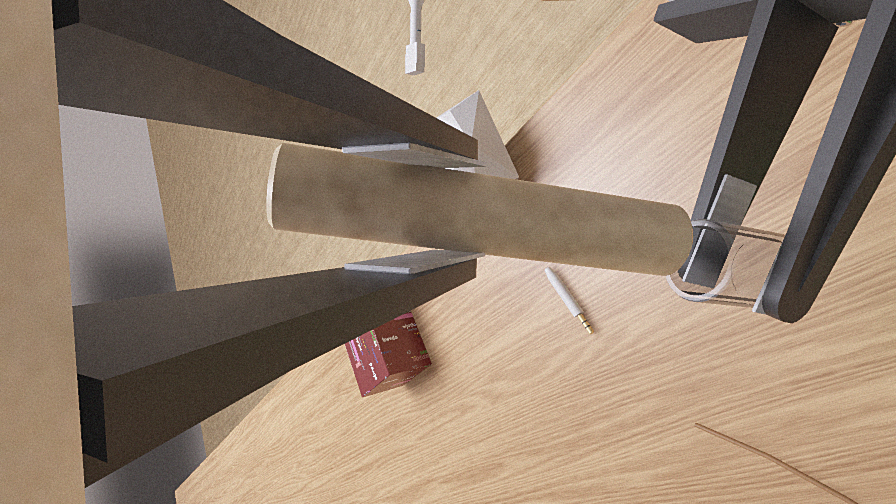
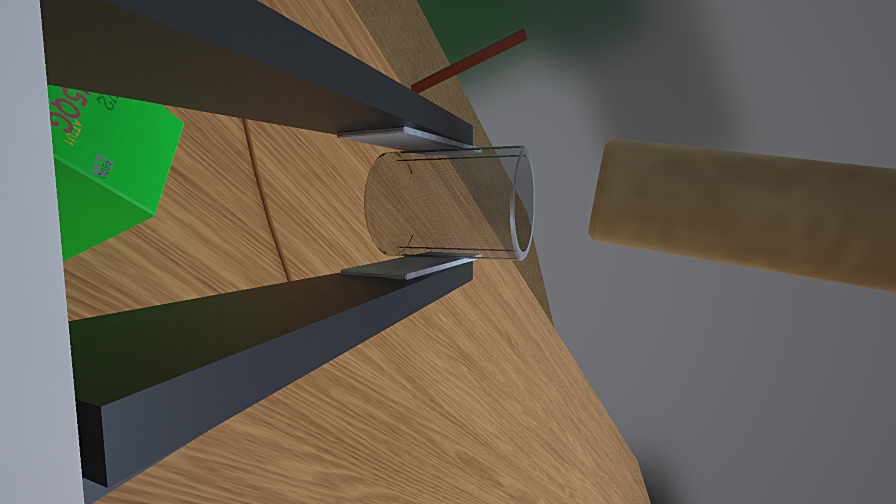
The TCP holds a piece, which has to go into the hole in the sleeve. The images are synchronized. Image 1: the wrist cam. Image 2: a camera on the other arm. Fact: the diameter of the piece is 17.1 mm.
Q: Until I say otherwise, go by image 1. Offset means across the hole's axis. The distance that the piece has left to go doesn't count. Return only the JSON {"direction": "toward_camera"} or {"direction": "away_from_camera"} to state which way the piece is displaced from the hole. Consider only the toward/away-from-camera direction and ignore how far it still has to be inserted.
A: {"direction": "toward_camera"}
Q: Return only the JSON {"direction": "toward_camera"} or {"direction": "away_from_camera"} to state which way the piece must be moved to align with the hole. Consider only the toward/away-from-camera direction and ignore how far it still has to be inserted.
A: {"direction": "away_from_camera"}
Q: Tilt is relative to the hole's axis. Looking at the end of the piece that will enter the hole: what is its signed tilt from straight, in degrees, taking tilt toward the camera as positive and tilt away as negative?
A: 9°
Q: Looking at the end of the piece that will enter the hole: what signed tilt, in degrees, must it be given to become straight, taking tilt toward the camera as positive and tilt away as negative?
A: -9°
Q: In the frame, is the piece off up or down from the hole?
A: up
